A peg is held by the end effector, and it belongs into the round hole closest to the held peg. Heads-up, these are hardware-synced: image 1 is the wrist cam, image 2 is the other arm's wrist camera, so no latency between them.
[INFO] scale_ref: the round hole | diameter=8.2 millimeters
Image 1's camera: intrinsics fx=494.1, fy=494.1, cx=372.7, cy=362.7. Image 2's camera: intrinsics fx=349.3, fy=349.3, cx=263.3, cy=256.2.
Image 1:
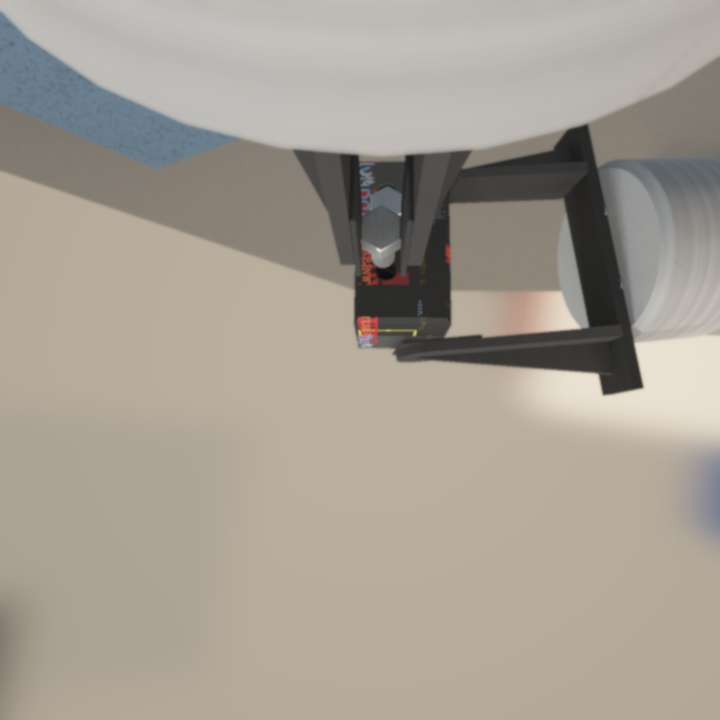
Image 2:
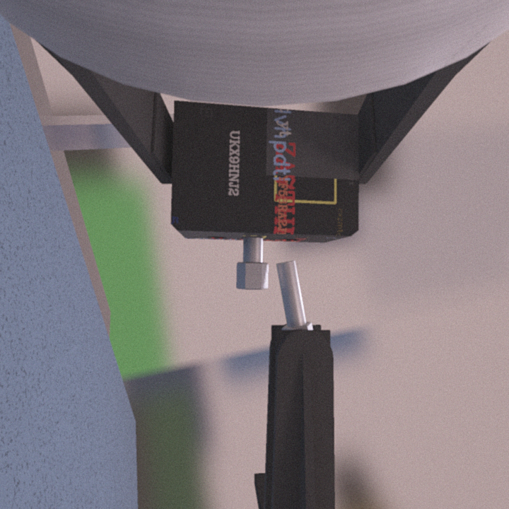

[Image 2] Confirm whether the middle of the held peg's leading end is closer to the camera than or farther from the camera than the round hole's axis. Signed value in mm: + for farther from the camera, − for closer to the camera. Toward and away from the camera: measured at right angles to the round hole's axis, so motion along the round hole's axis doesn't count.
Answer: 1.0

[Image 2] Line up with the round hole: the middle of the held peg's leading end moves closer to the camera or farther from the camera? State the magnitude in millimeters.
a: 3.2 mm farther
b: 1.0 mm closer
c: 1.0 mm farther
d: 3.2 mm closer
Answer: b

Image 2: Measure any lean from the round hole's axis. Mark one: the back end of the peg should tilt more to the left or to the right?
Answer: left

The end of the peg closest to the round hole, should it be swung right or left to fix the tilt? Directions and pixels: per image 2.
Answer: It should be swung right.

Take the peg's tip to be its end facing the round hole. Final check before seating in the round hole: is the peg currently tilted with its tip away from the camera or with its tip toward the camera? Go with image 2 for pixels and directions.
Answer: It is tilted with its tip 3° toward the camera.

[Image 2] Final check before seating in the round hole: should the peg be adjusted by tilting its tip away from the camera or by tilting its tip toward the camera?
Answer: It should be adjusted by tilting its tip 3° away from the camera.
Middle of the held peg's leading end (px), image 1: [383, 256]
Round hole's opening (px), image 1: [386, 269]
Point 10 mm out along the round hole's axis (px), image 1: [386, 258]
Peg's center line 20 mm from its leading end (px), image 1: [381, 242]
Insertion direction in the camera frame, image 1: [0.01, 0.19, 0.98]
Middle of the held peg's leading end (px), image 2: [285, 262]
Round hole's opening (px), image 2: [289, 239]
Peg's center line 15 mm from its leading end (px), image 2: [291, 297]
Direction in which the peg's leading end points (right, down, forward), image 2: [-0.18, -0.98, -0.01]
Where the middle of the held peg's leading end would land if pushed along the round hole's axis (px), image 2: [285, 239]
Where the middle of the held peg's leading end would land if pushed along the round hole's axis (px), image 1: [382, 266]

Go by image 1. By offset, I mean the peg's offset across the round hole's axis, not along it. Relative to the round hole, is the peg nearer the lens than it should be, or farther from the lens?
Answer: Farther

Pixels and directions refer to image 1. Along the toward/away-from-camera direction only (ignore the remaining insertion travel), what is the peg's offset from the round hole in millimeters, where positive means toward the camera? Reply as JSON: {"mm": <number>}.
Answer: {"mm": -1.1}
